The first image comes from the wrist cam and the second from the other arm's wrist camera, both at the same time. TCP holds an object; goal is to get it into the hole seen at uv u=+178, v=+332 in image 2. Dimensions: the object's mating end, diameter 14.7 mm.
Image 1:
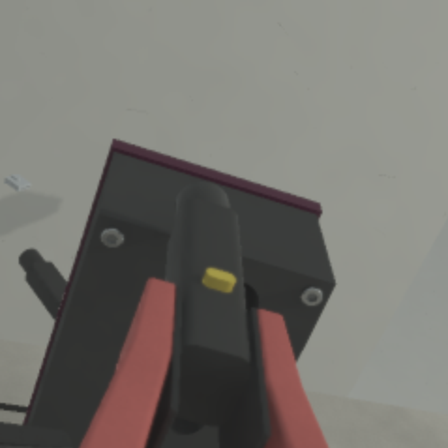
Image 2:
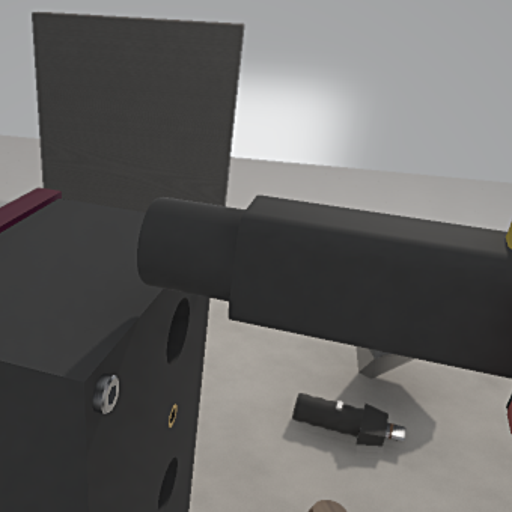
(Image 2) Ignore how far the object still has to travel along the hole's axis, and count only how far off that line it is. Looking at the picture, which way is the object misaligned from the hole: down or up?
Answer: Up
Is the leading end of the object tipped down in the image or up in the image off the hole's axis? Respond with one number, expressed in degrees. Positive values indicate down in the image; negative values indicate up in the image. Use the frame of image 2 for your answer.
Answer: 0.0
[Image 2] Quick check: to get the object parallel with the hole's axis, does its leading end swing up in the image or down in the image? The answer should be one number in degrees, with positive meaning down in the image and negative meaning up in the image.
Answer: 0.0
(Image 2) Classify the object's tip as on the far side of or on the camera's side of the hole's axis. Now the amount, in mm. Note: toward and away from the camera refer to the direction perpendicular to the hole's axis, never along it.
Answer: 29.8 mm to the camera's side
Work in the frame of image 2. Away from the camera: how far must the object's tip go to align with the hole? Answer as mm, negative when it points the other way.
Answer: 29.8
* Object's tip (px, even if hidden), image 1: [202, 204]
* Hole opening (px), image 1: [233, 302]
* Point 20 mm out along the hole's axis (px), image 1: [235, 345]
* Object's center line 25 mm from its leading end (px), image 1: [202, 251]
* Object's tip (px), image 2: [152, 241]
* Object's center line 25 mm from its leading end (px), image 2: [303, 268]
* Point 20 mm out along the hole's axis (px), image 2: [269, 352]
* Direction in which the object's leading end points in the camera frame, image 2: [-0.94, -0.22, 0.27]
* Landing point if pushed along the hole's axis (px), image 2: [151, 241]
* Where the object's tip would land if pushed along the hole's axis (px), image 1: [202, 204]
